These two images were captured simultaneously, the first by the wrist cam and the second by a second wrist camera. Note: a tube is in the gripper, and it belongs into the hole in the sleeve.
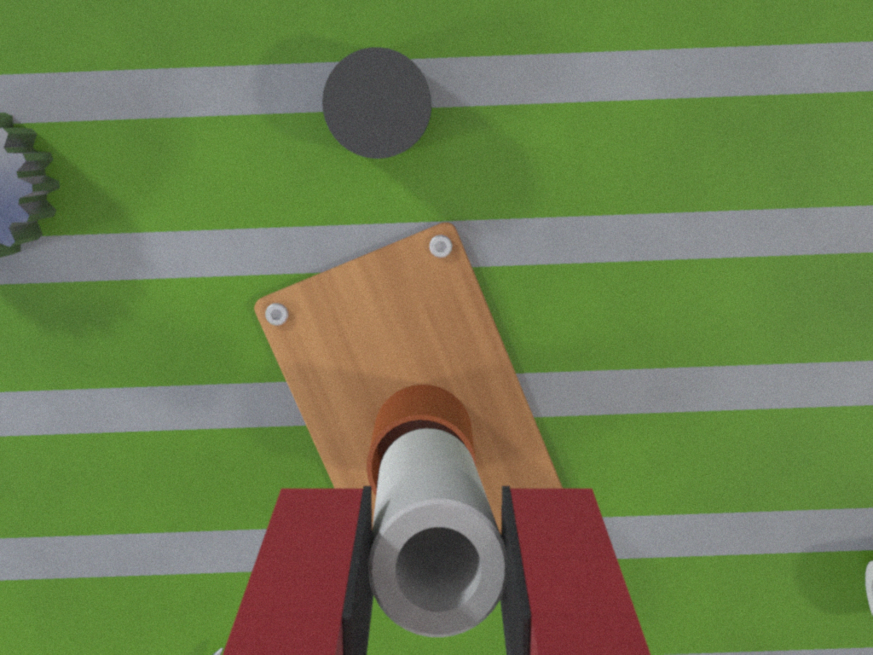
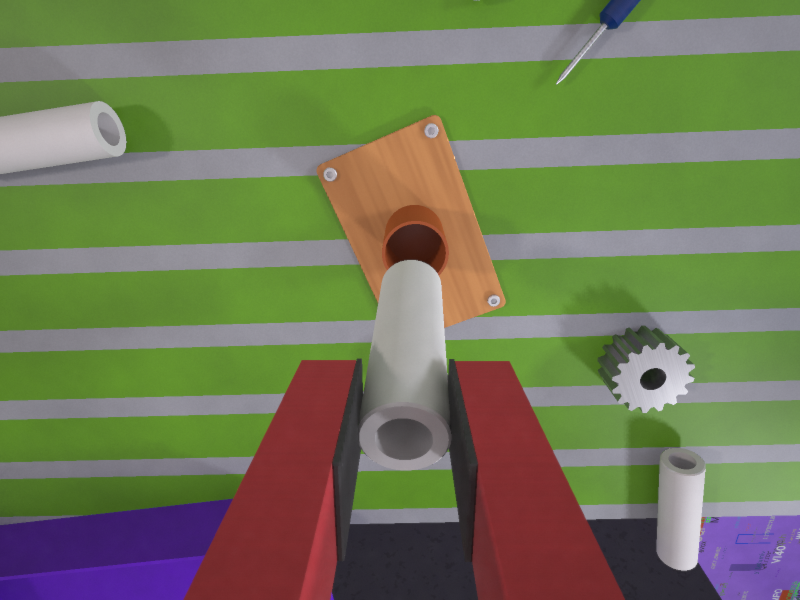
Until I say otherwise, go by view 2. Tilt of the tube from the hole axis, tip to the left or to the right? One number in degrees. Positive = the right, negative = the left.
2
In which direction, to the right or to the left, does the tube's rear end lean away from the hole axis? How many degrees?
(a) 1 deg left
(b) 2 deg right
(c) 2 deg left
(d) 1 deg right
c
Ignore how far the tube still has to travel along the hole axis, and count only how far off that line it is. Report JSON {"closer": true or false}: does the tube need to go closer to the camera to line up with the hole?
{"closer": true}
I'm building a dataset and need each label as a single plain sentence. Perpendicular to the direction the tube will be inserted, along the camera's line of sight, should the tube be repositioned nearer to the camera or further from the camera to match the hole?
It should be repositioned nearer to the camera.
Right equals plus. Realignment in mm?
2.0 mm
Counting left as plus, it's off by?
2.0 mm
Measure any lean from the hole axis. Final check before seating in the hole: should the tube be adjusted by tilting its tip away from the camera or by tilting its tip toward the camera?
It should be adjusted by tilting its tip 7° away from the camera.
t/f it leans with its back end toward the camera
false
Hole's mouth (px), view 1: (421, 467)
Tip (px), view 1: (427, 476)
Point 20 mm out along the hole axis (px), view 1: (420, 495)
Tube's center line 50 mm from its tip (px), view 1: (434, 532)
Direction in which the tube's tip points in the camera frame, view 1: [-0.03, -0.05, 1.00]
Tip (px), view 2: (411, 287)
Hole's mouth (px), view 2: (415, 253)
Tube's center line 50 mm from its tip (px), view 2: (407, 375)
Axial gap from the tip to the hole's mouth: 23.0 mm
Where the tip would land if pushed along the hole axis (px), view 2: (410, 266)
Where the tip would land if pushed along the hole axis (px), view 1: (428, 446)
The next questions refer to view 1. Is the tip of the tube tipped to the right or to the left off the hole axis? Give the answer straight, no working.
Left
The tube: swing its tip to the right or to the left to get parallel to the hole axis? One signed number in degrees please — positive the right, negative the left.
2
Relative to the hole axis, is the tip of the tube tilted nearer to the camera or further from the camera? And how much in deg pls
Further, 7 deg
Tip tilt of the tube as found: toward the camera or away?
As found, the tip is tilted 7° away from the camera.
